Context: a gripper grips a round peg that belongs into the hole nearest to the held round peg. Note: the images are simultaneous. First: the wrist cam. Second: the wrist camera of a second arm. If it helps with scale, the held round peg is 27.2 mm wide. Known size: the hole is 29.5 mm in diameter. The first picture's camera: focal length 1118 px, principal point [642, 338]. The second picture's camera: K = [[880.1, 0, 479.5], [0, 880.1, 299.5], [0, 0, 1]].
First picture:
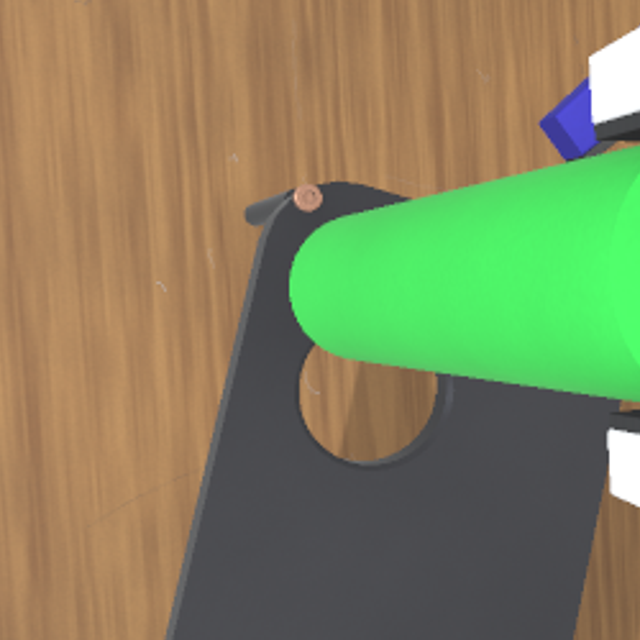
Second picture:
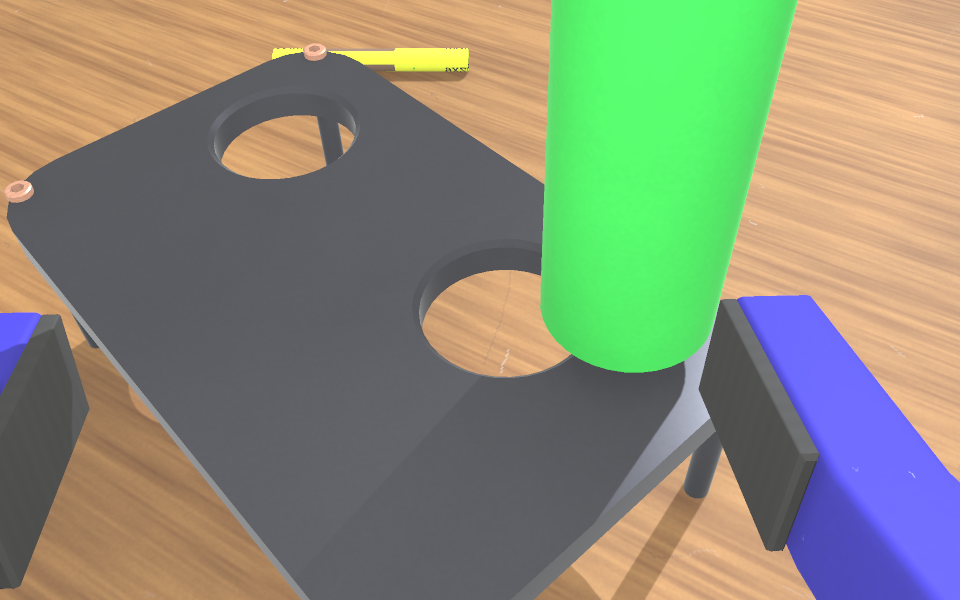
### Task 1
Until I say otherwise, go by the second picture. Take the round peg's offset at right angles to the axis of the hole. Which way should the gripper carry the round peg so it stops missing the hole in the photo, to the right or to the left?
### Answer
It should carry it to the left.

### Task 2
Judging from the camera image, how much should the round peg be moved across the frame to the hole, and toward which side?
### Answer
19.7 mm toward the left

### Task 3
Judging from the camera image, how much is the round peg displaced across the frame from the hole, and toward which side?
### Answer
19.7 mm toward the right

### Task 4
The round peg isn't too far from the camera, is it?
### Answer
No, it isn't.
